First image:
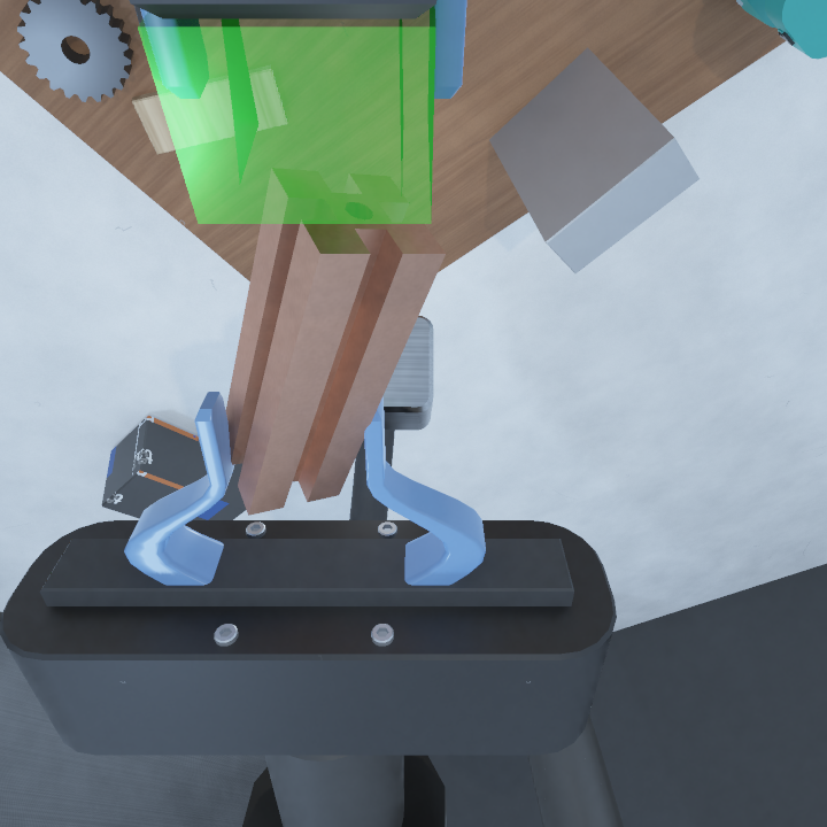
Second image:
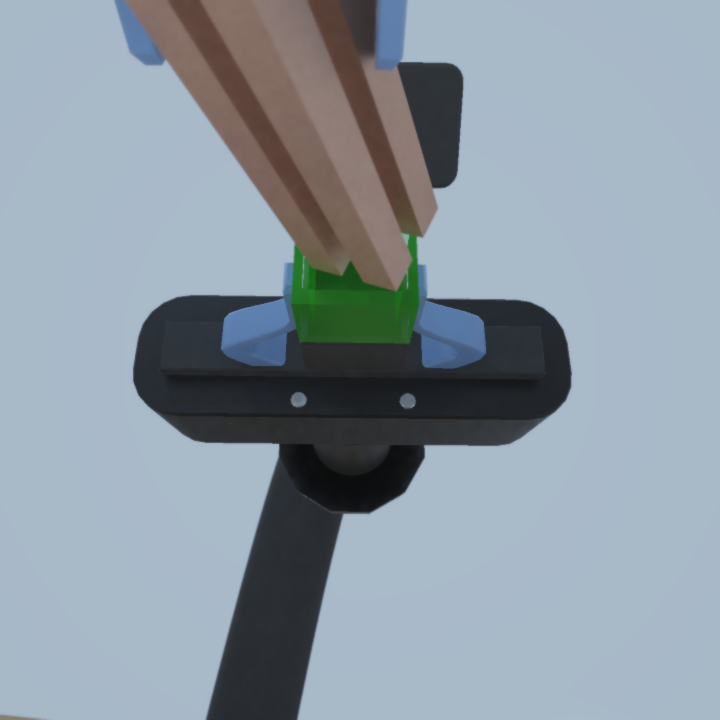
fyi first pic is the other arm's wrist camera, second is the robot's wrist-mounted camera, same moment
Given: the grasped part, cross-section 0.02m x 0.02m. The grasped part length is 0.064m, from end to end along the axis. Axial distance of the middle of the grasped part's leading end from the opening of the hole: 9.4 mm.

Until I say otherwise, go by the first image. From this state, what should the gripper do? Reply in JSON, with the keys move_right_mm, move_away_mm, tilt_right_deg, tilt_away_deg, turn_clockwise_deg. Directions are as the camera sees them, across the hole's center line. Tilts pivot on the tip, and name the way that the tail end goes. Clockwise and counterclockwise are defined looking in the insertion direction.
{"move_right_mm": -4.0, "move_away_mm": -2.8, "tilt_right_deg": 19, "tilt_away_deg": 2, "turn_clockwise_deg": -26}
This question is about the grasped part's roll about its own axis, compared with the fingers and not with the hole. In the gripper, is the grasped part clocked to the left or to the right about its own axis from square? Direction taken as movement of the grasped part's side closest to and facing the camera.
Right
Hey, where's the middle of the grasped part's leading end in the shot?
(358, 210)
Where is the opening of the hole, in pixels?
(324, 162)
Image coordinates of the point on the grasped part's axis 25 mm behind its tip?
(320, 335)
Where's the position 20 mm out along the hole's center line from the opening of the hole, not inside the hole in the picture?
(338, 282)
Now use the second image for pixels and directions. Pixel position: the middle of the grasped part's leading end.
(374, 238)
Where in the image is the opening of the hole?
(355, 249)
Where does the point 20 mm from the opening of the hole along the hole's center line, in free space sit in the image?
(357, 191)
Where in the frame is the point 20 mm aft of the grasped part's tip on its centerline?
(340, 169)
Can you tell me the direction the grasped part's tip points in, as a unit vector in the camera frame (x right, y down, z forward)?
[0.31, 0.40, 0.86]
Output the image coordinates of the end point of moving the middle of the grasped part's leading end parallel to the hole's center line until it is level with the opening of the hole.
(372, 262)
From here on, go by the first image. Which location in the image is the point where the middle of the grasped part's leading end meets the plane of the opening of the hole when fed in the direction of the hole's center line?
(354, 149)
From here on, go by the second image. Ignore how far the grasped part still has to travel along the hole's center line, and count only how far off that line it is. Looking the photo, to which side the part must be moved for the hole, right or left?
Left
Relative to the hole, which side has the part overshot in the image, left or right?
Right
